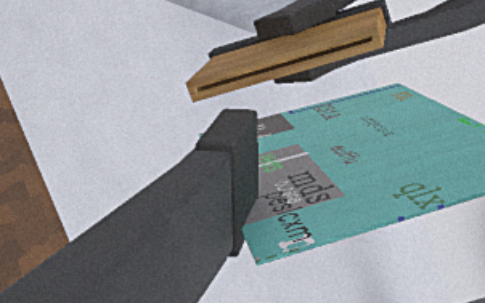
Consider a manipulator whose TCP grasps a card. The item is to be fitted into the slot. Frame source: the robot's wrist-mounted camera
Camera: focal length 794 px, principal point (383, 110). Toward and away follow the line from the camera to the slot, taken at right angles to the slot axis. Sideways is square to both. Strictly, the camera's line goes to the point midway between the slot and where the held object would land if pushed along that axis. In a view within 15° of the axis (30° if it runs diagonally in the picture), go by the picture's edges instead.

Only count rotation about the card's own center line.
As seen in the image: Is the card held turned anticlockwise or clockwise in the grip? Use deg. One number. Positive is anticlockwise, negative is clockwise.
12.8
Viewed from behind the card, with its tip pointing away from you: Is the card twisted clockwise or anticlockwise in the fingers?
Anticlockwise
